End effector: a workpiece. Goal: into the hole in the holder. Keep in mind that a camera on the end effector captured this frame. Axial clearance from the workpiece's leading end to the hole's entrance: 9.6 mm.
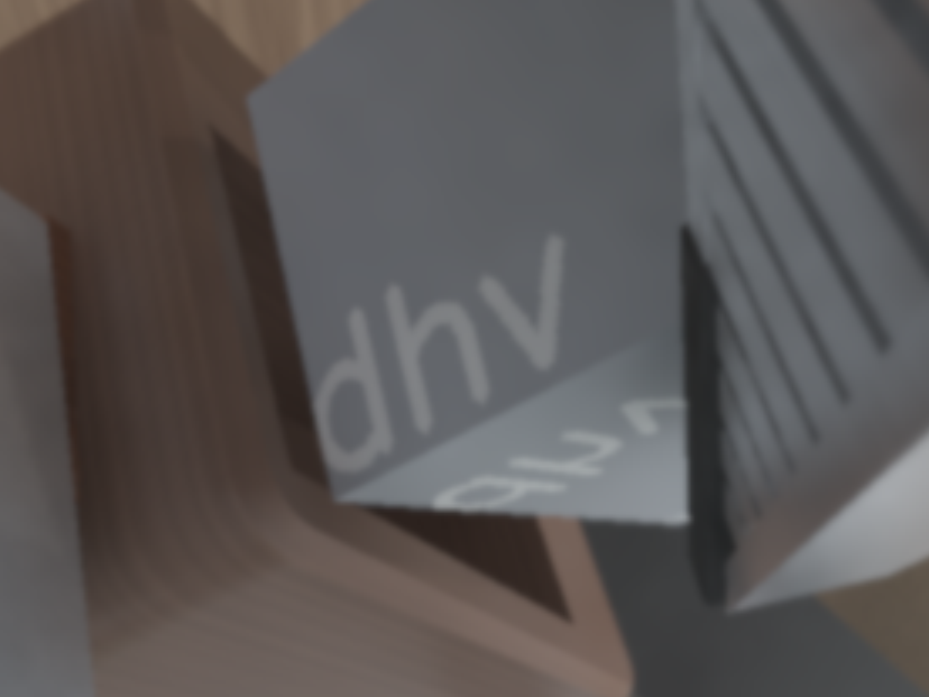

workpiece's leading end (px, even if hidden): (496, 347)
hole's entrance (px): (417, 409)
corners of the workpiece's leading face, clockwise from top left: (249, 106), (597, 254), (674, 521), (333, 497)
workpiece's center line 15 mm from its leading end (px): (632, 272)
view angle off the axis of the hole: 71.5°
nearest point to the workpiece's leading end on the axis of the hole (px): (509, 360)
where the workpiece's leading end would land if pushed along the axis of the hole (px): (402, 397)
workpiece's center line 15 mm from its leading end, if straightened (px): (647, 267)
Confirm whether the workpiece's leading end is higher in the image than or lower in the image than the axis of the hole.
higher
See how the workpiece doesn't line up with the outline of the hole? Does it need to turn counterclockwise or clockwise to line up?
clockwise
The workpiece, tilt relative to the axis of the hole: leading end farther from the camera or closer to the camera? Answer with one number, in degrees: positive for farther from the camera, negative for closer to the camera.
19.8
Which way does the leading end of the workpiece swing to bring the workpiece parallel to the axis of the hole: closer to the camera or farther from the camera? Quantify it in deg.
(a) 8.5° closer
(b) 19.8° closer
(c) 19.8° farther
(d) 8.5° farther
b
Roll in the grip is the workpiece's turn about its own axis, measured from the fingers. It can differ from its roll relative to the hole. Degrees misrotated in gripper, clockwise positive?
-21.6°
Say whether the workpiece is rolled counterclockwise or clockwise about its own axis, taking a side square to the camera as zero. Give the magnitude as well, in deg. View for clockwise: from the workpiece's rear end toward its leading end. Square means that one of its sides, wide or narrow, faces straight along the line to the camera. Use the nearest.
clockwise, 27.9°
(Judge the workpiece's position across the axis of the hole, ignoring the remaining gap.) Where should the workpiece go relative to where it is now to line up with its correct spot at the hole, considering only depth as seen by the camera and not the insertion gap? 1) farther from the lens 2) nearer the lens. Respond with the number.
1
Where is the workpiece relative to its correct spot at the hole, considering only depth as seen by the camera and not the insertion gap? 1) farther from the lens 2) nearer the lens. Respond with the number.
2
